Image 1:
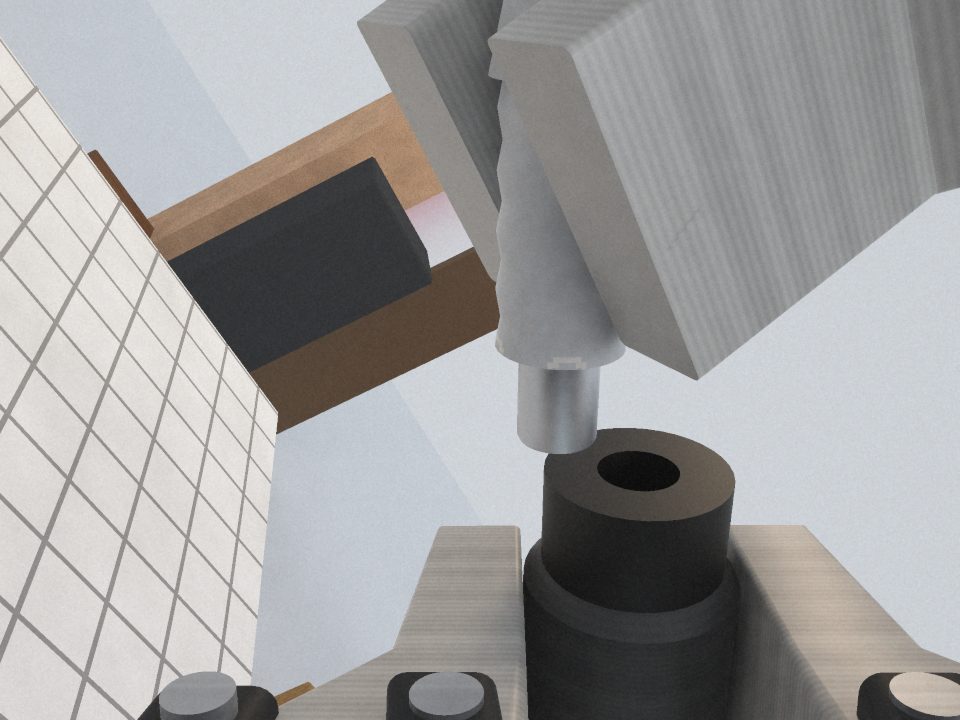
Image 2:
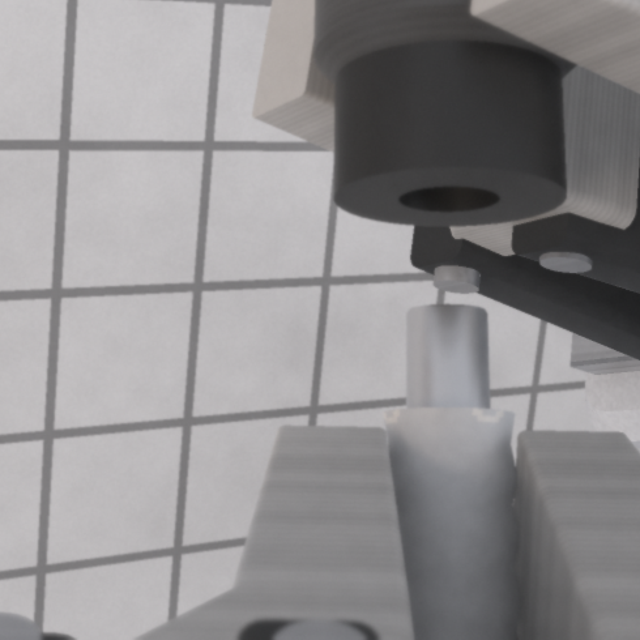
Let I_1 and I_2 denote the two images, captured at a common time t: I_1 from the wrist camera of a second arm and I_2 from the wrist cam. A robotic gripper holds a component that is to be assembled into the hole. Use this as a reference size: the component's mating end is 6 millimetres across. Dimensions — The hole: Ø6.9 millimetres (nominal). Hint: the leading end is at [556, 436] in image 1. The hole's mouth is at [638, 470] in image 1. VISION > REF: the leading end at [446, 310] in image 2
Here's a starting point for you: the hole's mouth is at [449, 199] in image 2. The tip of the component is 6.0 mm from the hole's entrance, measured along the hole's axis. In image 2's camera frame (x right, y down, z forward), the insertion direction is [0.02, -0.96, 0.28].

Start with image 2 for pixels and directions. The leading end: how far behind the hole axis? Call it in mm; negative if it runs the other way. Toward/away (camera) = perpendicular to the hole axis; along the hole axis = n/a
9.3

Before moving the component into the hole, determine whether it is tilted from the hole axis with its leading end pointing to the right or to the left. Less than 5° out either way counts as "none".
none
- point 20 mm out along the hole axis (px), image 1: [656, 237]
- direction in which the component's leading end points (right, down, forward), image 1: [0.00, 0.92, 0.39]
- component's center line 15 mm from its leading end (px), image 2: [450, 521]
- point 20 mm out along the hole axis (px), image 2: [453, 503]
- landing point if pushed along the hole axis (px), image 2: [445, 231]
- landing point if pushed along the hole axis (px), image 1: [554, 504]

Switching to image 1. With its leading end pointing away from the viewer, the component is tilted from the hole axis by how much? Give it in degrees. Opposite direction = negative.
0

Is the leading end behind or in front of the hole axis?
in front
